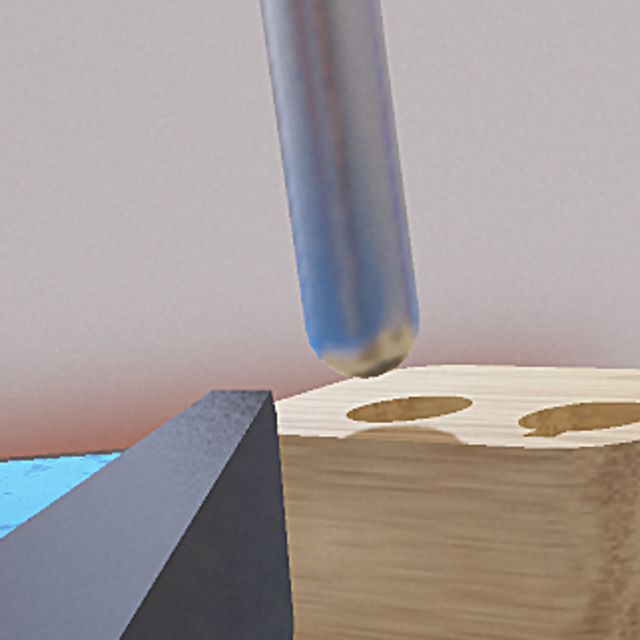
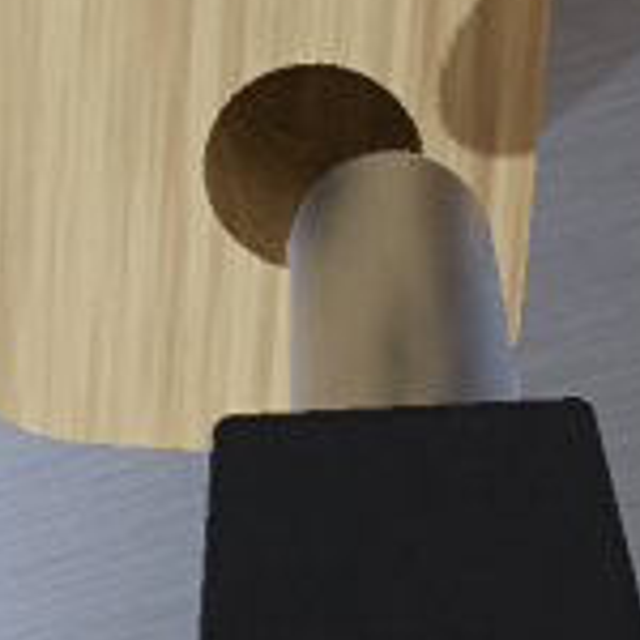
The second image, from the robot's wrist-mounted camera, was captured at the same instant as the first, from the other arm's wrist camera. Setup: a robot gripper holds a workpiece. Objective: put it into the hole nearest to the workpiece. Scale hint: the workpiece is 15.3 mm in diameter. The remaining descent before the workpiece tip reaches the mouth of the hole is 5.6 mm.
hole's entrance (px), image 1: (409, 408)
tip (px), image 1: (370, 376)
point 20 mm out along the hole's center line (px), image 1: (393, 263)
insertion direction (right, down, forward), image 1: [0.09, 0.98, 0.20]
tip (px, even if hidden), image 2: (387, 216)
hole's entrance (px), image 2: (314, 168)
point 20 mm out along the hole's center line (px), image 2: (309, 264)
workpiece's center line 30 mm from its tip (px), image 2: (402, 383)
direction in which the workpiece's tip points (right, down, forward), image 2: [-0.05, -0.33, 0.94]
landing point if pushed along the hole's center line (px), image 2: (387, 191)
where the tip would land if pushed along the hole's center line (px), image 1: (374, 417)
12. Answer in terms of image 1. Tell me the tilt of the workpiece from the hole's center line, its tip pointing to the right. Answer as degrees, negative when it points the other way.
1
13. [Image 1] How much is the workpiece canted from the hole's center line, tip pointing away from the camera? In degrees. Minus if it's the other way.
1
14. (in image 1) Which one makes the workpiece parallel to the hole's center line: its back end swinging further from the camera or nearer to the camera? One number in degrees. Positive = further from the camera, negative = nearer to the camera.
1
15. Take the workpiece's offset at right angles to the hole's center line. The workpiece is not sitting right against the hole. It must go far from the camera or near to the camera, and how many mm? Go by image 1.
Far from the camera, by 3.6 mm.
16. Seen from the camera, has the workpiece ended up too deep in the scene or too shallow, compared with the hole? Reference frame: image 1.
Too shallow
